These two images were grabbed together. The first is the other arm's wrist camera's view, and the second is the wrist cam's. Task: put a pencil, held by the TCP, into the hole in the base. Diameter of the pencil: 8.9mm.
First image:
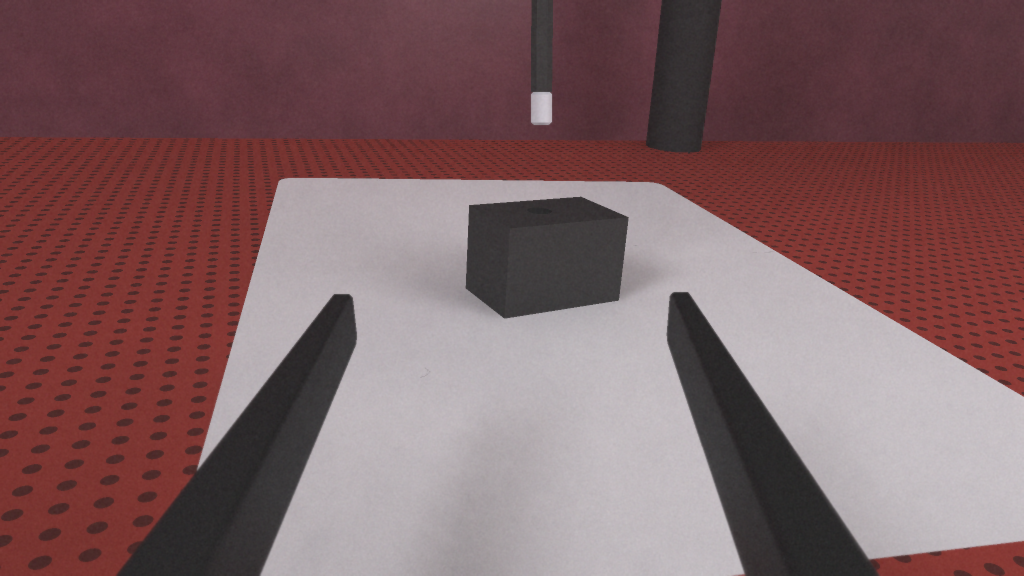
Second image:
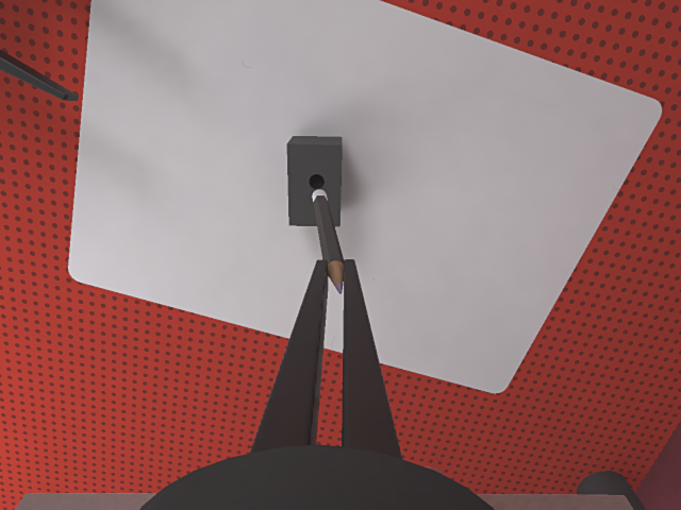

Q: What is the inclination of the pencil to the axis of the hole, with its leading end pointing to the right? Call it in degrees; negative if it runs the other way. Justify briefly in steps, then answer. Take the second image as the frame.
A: Leading end at [319, 195]
50 mm back along its center line: [324, 220]
If it were straight, that would be at [314, 221]
The difference has a component of 10.4 px to the right
At about 1.9 px/mm, that's 10.4 / 1.9 = 5.5 mm
Its back end leans asin(5.5 / 50) = 6° that way, so its leading end points to the left
=> -6
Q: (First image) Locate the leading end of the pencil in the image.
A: [541, 124]
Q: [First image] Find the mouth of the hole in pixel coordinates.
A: [539, 210]
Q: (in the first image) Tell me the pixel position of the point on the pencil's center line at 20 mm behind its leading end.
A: [541, 75]
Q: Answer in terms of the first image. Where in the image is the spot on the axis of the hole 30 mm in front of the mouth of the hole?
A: [544, 141]
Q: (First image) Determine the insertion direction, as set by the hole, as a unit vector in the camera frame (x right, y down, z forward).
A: [-0.06, 0.94, 0.35]
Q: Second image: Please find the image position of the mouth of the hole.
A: [316, 181]
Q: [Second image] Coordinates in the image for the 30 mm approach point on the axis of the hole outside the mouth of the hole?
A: [313, 192]
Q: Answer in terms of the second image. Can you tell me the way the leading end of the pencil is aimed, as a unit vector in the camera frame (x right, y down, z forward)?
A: [-0.10, -0.38, 0.92]
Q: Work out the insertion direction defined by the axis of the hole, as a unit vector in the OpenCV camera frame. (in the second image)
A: [0.01, -0.39, 0.92]
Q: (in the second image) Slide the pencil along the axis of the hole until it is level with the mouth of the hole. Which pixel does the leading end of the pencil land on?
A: [322, 182]
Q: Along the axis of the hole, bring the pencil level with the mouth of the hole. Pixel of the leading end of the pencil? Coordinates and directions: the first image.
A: [535, 208]
